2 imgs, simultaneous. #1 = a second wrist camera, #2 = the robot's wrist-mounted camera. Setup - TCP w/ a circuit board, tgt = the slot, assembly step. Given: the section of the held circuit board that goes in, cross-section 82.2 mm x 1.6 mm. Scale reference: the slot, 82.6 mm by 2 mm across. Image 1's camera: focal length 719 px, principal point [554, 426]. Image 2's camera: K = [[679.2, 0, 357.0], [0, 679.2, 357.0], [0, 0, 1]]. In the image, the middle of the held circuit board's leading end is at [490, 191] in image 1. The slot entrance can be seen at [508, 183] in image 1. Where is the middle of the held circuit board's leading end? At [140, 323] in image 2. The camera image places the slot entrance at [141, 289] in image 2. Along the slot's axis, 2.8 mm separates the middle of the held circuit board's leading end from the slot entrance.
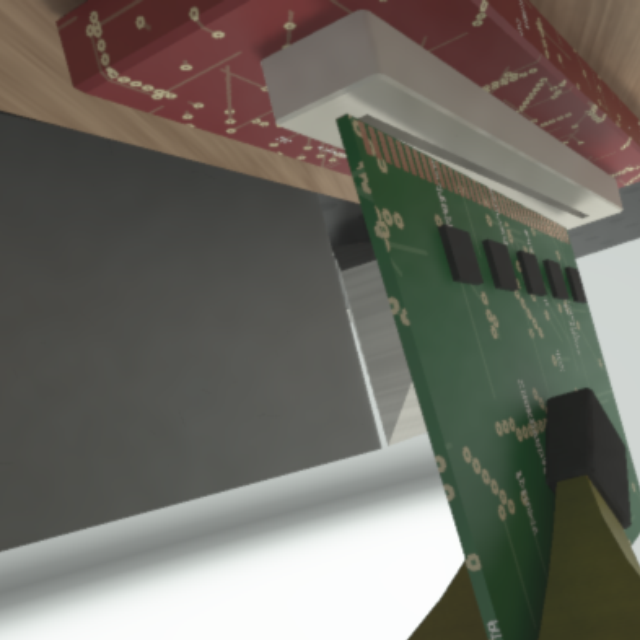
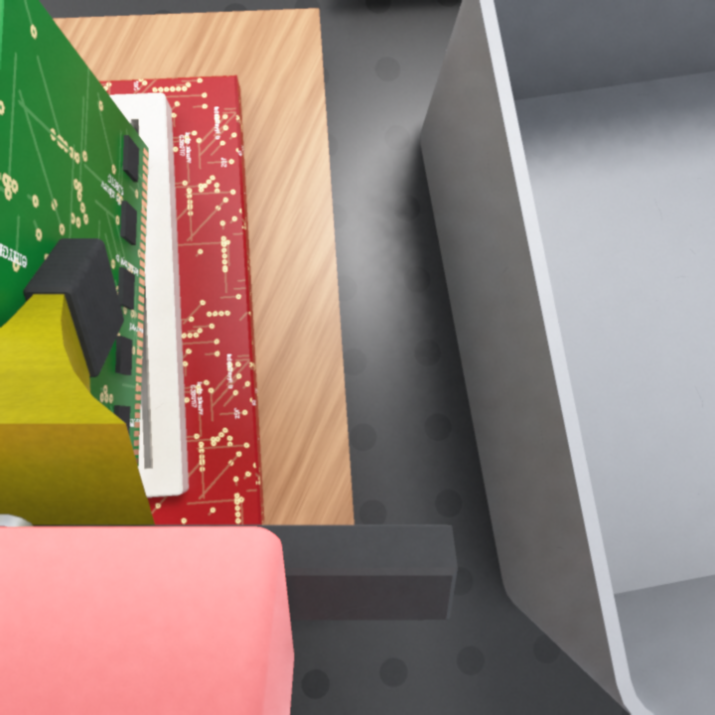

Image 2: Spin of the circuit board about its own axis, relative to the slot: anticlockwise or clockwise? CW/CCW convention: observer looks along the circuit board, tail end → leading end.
Clockwise
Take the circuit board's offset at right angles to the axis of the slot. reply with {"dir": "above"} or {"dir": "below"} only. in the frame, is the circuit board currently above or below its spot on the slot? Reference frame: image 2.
{"dir": "below"}
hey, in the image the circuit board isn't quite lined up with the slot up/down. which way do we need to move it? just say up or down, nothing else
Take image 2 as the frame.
up
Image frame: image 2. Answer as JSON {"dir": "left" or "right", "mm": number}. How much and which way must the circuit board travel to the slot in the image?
{"dir": "left", "mm": 0.7}
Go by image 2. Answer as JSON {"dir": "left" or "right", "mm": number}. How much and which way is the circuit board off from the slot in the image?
{"dir": "right", "mm": 0.7}
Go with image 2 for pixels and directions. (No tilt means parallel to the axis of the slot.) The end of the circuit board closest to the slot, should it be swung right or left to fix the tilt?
It should be swung left.
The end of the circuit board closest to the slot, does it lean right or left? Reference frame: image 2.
It leans right.
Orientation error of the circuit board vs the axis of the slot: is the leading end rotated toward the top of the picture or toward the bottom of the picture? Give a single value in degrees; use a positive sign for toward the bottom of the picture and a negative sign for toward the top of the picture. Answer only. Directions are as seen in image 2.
0.2
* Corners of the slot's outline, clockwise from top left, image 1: [361, 123], [375, 117], [587, 214], [579, 217]
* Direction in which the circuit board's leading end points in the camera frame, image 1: [-0.28, -0.96, -0.04]
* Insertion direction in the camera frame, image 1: [-0.23, -0.97, -0.05]
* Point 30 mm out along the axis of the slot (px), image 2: [98, 257]
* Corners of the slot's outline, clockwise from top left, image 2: [130, 125], [139, 124], [152, 461], [143, 462]
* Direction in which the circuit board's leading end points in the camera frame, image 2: [0.00, 0.10, 0.99]
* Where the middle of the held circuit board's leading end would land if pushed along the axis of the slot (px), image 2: [143, 324]
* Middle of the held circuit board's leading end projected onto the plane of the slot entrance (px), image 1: [486, 173]
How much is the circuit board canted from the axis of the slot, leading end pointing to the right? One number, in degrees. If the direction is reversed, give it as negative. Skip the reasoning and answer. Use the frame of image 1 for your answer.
-2.5
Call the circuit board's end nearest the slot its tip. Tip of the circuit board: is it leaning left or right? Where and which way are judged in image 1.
Left.
